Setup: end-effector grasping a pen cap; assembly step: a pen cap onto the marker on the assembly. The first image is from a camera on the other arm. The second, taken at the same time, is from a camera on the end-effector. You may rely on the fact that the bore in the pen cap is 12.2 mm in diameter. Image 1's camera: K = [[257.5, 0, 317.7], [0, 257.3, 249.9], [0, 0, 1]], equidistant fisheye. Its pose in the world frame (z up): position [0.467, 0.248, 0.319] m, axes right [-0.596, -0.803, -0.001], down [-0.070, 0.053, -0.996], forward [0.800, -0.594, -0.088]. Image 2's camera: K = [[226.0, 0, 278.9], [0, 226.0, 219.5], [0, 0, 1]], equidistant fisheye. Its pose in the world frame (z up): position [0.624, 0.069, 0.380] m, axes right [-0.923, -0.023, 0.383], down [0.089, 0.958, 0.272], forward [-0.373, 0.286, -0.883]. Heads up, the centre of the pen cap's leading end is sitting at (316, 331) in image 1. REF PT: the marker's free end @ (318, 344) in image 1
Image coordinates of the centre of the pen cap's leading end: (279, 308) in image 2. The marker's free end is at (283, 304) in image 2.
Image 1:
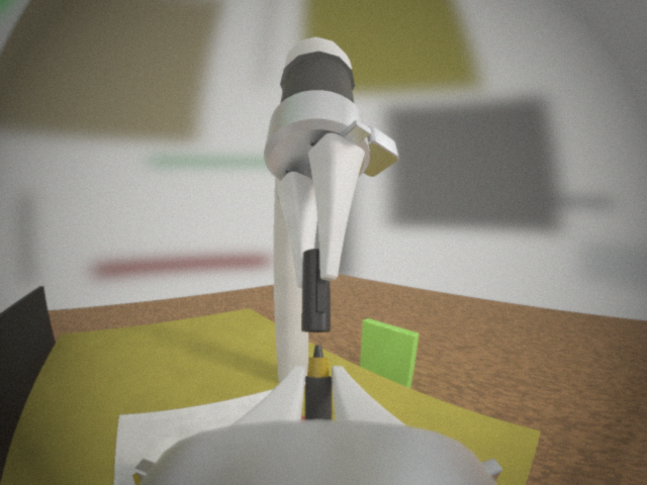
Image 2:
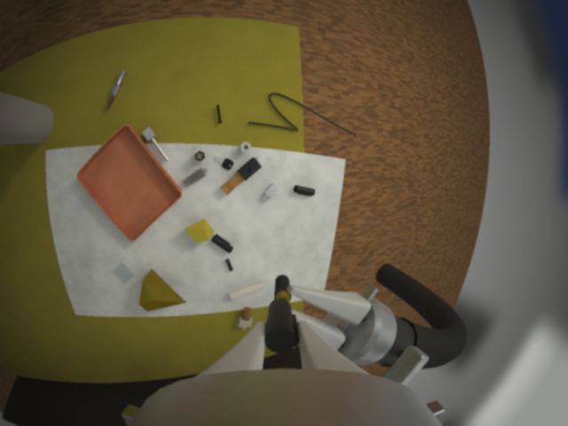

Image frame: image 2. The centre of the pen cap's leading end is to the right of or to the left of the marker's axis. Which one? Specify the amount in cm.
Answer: 0.22 cm left
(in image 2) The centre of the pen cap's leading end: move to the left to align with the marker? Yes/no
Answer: no
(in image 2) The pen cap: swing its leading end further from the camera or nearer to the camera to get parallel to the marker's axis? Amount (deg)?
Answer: 0 degrees
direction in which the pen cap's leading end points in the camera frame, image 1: [0.00, 0.92, -0.39]
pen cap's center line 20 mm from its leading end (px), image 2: (279, 320)
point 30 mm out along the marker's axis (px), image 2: (283, 322)
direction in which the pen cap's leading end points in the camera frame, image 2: [0.00, 0.00, 1.00]
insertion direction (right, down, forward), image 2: [0.00, 0.00, 1.00]
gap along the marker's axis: 0.74 cm
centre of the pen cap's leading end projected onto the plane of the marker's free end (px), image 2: (279, 304)
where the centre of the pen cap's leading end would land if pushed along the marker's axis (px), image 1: (316, 345)
